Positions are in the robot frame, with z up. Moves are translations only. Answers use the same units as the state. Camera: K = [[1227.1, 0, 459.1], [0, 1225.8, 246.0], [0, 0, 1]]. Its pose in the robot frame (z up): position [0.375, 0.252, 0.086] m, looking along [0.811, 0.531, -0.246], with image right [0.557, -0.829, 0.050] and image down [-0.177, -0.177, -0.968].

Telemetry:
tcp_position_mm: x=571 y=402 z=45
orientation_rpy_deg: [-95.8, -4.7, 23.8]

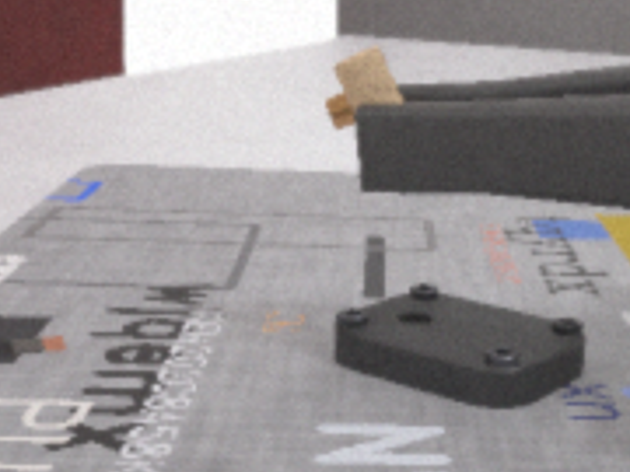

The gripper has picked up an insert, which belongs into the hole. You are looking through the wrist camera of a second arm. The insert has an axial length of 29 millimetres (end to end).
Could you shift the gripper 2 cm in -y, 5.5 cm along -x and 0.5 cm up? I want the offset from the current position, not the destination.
x=-55 y=-20 z=5
